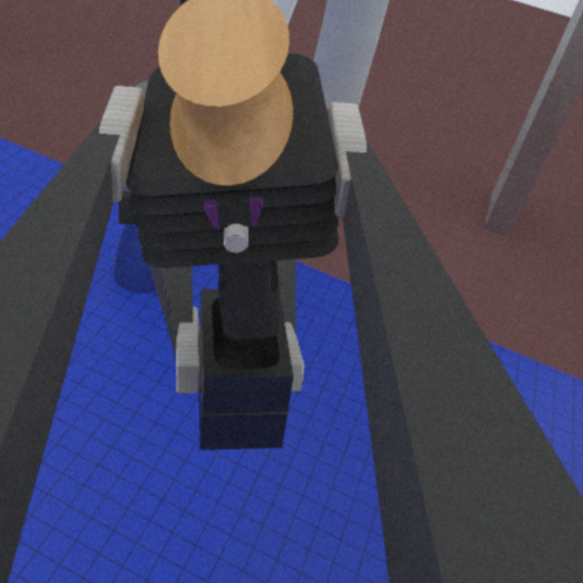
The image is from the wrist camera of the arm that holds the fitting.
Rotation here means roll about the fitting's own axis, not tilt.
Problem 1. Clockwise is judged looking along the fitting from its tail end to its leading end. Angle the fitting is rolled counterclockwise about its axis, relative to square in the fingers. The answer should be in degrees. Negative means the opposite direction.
2
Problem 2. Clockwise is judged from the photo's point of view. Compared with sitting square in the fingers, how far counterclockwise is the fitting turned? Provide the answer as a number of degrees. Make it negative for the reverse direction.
2
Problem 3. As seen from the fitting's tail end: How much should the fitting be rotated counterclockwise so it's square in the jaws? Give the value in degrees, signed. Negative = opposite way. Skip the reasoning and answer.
-2
